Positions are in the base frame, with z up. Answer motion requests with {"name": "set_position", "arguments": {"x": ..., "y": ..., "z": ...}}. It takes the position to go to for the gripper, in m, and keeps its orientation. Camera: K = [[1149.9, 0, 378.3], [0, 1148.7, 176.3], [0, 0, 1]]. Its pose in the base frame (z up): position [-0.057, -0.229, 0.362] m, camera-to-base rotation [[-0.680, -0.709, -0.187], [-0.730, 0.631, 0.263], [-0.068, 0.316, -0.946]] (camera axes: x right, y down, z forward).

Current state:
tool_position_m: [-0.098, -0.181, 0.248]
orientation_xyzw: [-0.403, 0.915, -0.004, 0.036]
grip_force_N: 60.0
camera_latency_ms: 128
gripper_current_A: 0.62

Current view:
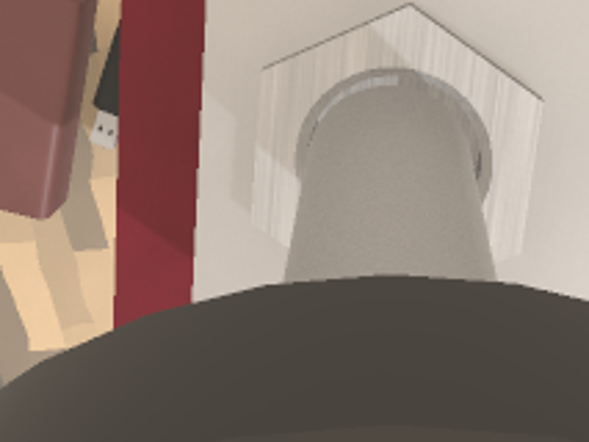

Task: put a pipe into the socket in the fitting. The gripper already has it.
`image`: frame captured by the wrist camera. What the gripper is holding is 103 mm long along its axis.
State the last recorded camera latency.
128 ms

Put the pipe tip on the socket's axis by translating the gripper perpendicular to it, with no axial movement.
{"name": "set_position", "arguments": {"x": -0.099, "y": -0.181, "z": 0.248}}

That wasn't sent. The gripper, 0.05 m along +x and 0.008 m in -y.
{"name": "set_position", "arguments": {"x": -0.048, "y": -0.189, "z": 0.248}}
